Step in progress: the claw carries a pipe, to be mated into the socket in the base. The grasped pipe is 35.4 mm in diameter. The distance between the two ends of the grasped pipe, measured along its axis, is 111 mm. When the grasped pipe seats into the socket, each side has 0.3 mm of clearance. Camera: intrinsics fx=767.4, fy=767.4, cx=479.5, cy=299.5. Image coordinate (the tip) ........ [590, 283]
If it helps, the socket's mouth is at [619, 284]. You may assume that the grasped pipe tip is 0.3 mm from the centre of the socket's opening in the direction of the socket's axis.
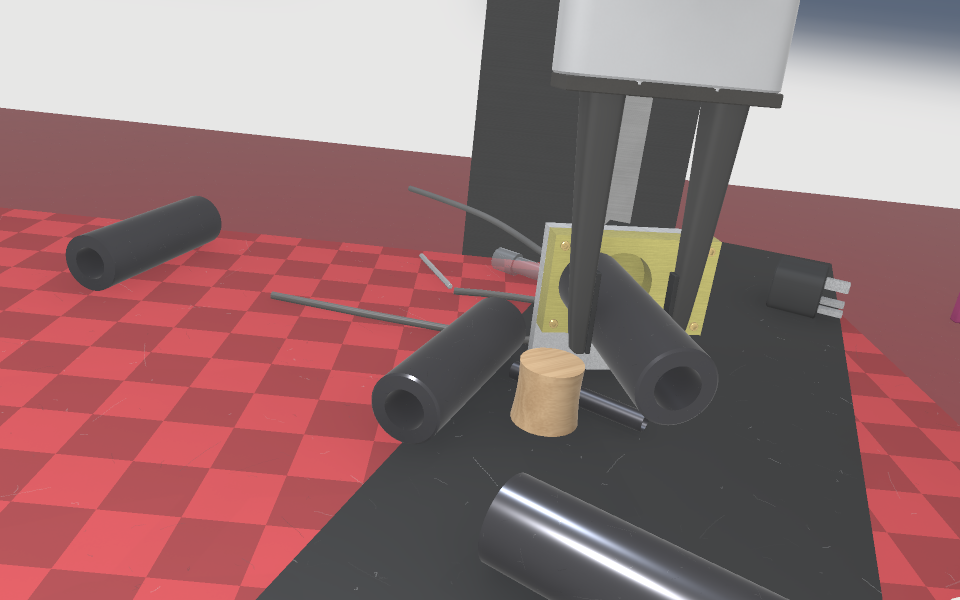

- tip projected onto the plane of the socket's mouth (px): [590, 283]
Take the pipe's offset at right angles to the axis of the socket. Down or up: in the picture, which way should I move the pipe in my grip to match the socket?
down
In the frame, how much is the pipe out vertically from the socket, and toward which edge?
2 mm, toward the top edge
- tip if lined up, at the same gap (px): [620, 285]
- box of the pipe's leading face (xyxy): [558, 252, 622, 313]
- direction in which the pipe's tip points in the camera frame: [-0.18, -0.40, 0.90]
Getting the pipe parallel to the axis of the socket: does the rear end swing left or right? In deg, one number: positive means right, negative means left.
0
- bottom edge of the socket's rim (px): [617, 315]
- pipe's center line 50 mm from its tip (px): [624, 323]
